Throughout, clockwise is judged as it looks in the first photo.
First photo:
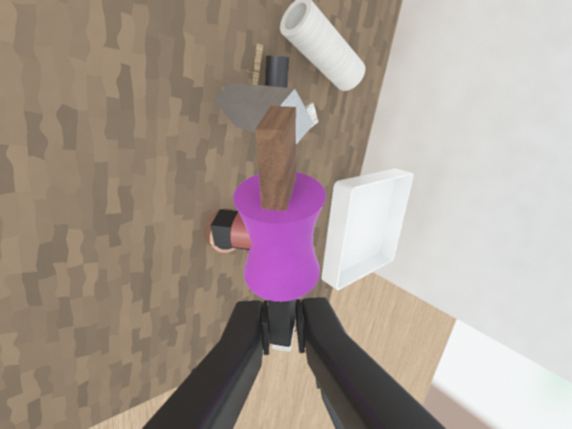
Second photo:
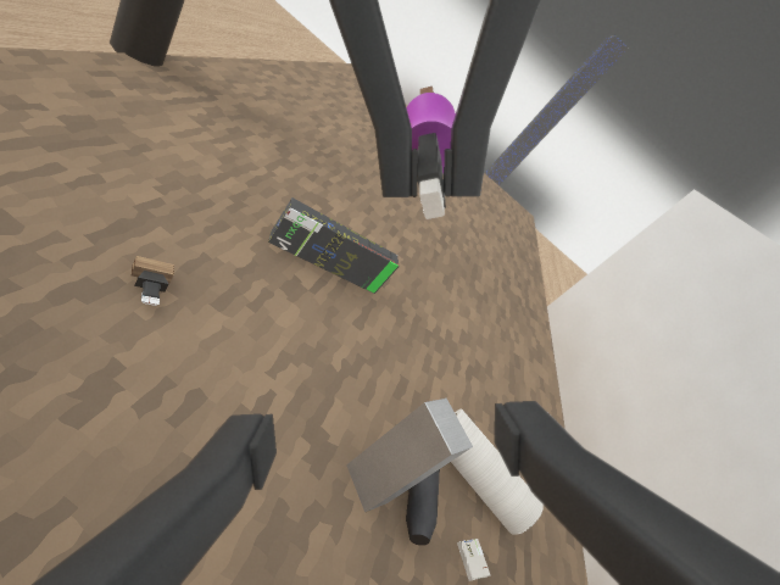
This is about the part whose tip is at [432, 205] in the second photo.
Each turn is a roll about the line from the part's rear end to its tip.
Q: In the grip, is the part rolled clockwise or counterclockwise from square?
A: clockwise
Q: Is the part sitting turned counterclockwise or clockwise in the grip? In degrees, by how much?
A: clockwise, 13 deg
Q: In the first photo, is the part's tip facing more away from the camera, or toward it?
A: away
